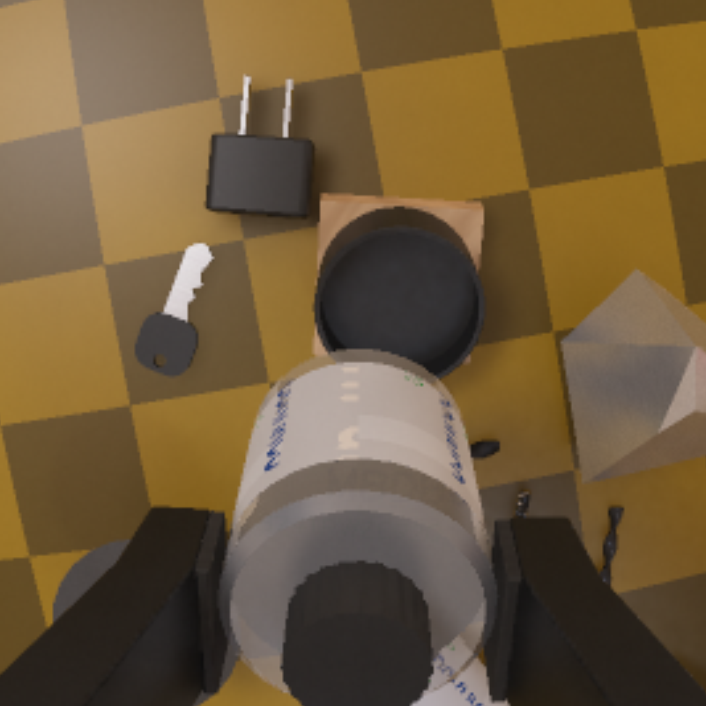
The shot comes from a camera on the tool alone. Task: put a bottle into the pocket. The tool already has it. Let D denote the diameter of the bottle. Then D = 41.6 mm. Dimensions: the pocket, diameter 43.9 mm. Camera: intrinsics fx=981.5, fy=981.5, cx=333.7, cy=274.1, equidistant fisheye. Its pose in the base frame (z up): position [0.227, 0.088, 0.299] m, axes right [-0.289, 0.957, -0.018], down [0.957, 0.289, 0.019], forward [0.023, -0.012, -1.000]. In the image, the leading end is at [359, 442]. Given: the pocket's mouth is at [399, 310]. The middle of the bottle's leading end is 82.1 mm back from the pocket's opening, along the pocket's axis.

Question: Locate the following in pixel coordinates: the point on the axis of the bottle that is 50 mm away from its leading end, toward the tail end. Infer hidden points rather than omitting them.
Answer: [357, 596]
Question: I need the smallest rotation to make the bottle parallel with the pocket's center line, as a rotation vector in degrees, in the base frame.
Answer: [1, -2, 0]
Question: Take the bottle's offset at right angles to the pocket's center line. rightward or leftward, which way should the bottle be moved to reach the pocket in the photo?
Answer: rightward
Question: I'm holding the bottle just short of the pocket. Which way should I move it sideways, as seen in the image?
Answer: Right.
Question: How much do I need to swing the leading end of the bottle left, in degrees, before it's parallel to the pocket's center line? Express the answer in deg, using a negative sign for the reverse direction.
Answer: 0
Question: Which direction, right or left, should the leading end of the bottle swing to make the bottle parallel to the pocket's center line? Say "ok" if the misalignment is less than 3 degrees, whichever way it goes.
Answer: ok
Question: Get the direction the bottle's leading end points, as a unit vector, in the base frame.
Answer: [-0.29, -0.08, -0.96]
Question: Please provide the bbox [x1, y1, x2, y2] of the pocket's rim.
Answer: [320, 233, 479, 384]
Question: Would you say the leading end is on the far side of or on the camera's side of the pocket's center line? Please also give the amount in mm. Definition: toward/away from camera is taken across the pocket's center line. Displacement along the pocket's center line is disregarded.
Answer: camera's side, 1 mm
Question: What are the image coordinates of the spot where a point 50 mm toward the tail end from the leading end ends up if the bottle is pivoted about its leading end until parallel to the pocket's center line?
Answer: [355, 588]
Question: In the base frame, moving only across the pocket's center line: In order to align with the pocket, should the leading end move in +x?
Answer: no
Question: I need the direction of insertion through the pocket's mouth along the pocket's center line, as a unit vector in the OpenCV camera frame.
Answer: [0.03, -0.29, 0.96]
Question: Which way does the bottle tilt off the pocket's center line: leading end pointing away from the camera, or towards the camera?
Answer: towards
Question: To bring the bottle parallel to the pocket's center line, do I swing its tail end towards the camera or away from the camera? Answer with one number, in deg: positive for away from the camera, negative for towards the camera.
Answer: -2
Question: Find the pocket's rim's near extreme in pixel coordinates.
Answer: [397, 233]
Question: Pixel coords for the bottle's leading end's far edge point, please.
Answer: [363, 522]
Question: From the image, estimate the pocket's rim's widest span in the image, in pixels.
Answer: 159 px
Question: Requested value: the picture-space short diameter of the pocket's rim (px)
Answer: 150 px
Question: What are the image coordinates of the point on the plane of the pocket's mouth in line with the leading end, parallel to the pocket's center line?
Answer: [361, 308]
